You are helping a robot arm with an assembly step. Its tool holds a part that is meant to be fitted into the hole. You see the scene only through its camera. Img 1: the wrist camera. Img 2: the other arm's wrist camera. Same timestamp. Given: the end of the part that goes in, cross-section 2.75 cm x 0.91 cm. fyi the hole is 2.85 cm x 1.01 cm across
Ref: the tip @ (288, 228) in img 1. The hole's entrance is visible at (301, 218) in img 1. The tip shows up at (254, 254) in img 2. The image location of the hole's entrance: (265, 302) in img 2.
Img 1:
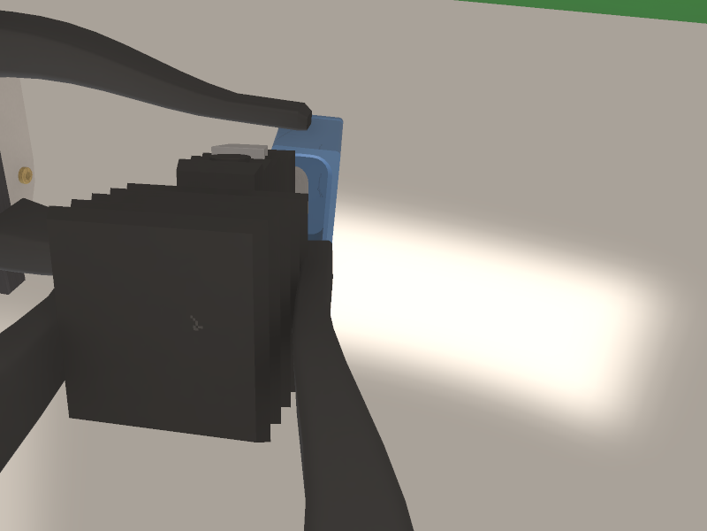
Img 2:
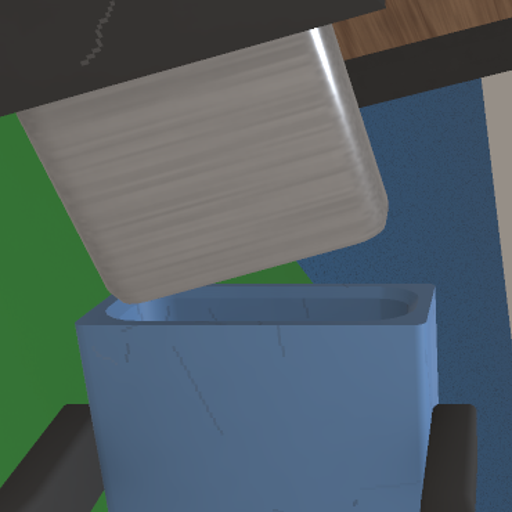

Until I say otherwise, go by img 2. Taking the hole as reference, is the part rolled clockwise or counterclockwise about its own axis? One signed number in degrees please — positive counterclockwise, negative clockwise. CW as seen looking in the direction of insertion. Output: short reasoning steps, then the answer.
Across its tip, its midline runs from (124, 290) to (385, 218)
Matched to the hole, that would run from (127, 284) to (384, 223)
So it's rolled about 6° counterclockwise
=> +6
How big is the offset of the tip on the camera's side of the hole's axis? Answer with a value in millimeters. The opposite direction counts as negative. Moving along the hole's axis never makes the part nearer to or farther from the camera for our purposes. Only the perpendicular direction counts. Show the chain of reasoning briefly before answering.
Img 2: tip at (254, 254), hole at (265, 302)
Img 1: tip at (288, 228), hole at (301, 218)
Let g be the gap along the axis, d the offset away from img 2's camera, and s the offset to the right in img 2
s ≈ -0.6 mm
In img 2 it looks 4.7 mm out along the axis: 0.96 g + 0.27 d = 4.7
In img 1 it looks -2.4 mm across the axis (right is positive): 0.94 d + 0.34 s = -2.4
Solving: g = 5.6 mm, d = -2.3 mm
=> +2.3
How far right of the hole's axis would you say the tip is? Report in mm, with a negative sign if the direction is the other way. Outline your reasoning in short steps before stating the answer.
Tip at (254, 254), hole at (265, 302)
Gap along the axis ≈ 5.5 mm
Pushed straight in, it lands at (259, 309)
Its miss has a component of 6.4 px left
Scale that way ≈ 10.35 px/mm
Offset = 6.4 / 10.35 = 0.6 mm
=> -0.6
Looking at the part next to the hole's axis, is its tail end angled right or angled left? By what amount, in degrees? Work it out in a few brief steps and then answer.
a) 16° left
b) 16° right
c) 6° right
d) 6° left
Tip at (254, 254)
20 mm back along its center line: (166, 43)
If it were straight, that would be at (231, 30)
The difference has a component of 65.3 px left
At about 12.02 px/mm, that's 65.3 / 12.02 = 5.4 mm
Its tail end leans asin(5.4 / 20) = 16° that way, so its tip points right
=> a
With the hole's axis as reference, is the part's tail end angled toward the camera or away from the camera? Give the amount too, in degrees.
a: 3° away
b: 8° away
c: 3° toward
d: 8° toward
d
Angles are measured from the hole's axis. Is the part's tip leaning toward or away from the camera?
It's leaning away from the camera.
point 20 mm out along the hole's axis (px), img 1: (293, 263)
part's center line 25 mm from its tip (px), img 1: (250, 258)
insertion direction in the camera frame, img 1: [0.02, -0.52, 0.86]
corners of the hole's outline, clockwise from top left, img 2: (105, 317), (140, 289), (411, 289), (402, 317)
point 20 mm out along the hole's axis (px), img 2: (245, 93)
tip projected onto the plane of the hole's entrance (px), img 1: (291, 216)
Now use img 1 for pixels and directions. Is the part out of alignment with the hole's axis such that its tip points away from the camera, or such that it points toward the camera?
away
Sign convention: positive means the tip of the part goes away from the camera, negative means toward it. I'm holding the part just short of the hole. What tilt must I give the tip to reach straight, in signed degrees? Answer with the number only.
-12
